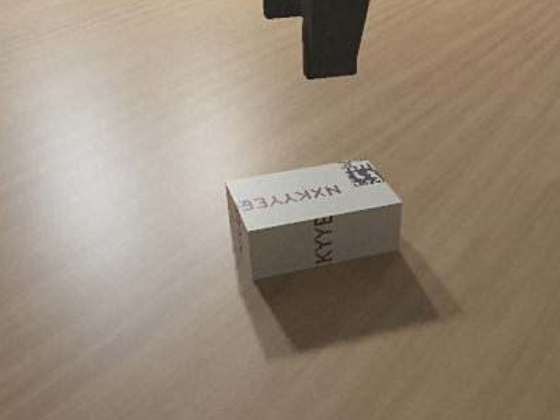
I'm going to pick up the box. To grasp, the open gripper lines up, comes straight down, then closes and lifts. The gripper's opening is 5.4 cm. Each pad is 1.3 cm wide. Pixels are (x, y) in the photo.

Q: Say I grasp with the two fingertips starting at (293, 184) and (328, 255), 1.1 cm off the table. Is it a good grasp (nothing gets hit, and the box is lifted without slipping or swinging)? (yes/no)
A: yes
